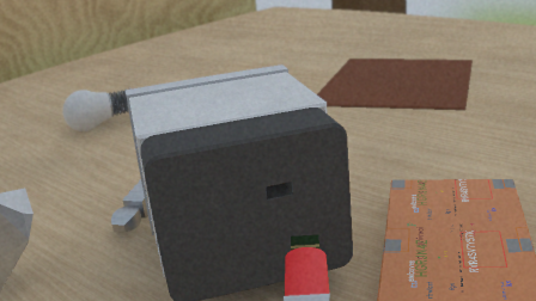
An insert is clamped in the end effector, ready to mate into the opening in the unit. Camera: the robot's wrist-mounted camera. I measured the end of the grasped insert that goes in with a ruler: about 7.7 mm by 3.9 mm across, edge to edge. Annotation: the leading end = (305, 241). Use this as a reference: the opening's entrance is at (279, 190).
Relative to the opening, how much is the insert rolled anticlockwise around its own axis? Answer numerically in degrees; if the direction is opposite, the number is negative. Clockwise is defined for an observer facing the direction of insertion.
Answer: -1
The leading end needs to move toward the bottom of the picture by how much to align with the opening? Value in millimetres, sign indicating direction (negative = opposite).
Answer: -5.1
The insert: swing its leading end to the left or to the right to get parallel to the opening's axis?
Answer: Left
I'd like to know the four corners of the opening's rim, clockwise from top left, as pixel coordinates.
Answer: (266, 187), (291, 182), (292, 194), (267, 199)
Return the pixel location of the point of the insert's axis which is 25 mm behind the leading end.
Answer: (306, 290)
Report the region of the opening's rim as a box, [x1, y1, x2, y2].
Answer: [266, 182, 292, 199]
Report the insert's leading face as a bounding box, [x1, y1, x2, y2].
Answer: [290, 234, 319, 247]
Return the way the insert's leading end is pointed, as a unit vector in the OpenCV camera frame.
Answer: [-0.04, -0.32, 0.95]
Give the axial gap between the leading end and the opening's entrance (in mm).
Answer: 24.3 mm
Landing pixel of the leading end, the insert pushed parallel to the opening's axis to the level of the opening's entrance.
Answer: (280, 205)
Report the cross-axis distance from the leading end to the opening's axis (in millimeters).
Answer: 5.1 mm
